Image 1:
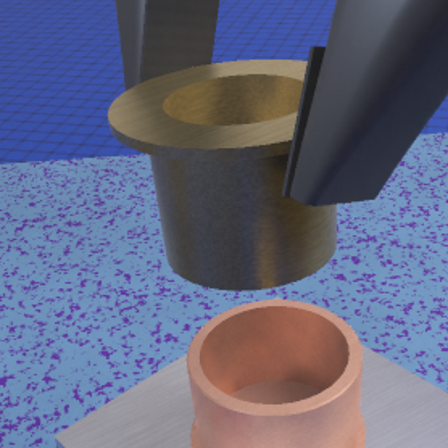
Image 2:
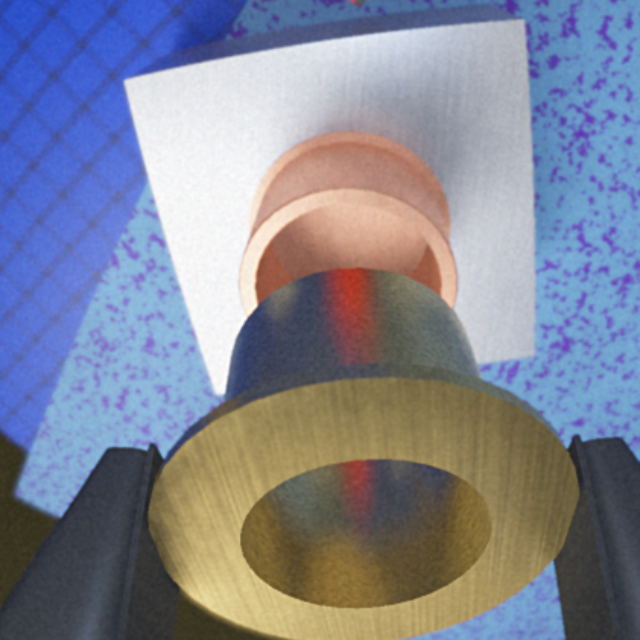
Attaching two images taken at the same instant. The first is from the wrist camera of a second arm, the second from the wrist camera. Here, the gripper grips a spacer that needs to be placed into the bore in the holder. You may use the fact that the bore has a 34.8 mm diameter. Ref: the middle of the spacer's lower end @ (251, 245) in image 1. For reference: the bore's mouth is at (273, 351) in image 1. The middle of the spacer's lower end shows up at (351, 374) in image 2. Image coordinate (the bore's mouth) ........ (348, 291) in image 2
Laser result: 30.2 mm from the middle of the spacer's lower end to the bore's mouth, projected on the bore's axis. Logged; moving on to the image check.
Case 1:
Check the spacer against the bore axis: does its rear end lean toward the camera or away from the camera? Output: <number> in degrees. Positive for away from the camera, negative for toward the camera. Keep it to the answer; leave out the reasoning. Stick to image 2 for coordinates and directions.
1

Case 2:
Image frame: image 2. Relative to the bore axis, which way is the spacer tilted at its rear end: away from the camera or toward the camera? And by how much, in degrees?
away, 1°

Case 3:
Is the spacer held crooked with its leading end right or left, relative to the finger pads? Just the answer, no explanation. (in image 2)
left

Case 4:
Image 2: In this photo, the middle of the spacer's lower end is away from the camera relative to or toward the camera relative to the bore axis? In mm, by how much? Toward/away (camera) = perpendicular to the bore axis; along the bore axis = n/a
toward, 4 mm

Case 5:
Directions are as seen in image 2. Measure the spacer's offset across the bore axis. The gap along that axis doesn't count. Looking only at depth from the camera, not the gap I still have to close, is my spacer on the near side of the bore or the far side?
It's on the near side.

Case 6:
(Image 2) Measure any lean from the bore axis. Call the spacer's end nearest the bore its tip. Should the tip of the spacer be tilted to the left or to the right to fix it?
The tip should be tilted to the right.

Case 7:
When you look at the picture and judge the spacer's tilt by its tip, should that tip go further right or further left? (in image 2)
The tip should go further right.
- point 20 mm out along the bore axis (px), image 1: (270, 280)
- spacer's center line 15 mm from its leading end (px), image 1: (245, 175)
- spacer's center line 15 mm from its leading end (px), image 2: (358, 450)
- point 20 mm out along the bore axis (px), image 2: (346, 355)
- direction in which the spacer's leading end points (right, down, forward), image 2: [-0.07, -0.53, 0.85]
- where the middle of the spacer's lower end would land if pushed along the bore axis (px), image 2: (352, 272)
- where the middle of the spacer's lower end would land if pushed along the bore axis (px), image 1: (258, 356)

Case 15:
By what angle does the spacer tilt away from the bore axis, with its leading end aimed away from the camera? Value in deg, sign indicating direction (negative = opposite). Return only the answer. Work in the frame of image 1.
-3
